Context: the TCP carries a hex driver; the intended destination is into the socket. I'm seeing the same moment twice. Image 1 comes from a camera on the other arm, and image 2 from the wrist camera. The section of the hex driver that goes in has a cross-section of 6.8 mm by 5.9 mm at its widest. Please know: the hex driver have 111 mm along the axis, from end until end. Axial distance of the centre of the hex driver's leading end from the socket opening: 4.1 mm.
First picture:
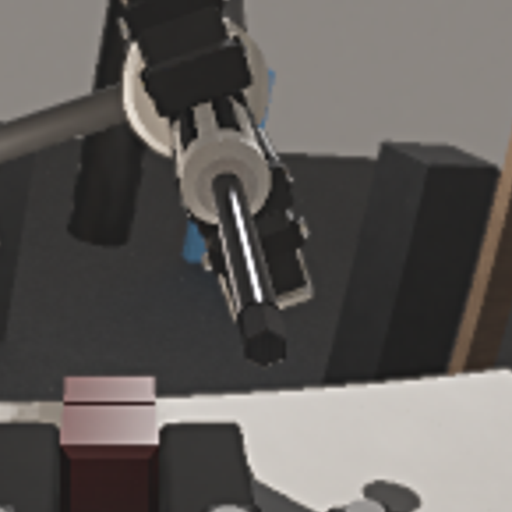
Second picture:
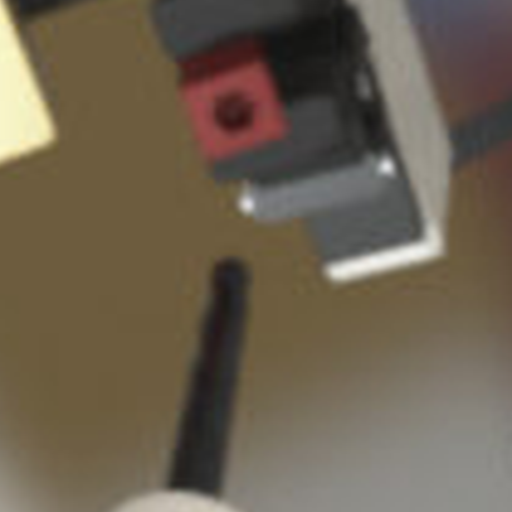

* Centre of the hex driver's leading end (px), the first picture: (266, 350)
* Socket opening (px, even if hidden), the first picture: (109, 418)
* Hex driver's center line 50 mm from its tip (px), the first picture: (235, 223)
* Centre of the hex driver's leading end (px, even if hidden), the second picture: (231, 273)
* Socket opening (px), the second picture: (234, 112)
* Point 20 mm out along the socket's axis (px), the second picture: (242, 151)
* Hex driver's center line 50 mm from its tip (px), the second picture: (199, 451)
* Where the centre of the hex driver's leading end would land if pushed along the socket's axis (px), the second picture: (229, 263)
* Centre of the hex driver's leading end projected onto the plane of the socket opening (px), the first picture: (270, 359)

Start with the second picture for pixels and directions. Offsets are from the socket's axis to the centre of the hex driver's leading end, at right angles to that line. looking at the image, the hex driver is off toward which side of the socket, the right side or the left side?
the left side

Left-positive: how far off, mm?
4.7 mm

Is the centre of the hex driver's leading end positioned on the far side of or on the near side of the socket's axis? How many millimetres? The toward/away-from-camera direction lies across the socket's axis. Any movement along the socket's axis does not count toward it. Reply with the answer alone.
Far side, 24.0 mm

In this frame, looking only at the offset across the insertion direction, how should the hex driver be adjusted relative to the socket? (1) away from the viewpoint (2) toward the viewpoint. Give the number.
2

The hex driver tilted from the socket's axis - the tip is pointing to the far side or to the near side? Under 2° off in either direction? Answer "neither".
Near side

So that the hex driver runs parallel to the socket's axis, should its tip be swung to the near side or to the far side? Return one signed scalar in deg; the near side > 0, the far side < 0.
-3

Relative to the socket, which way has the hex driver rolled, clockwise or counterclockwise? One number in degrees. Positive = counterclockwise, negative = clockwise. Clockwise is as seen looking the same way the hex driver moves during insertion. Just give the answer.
1

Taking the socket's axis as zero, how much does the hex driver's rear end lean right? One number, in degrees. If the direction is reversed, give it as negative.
-8

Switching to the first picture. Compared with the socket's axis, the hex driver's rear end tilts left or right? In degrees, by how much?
Right, 3°

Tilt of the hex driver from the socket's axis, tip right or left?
Left

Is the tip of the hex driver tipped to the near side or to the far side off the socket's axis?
Far side
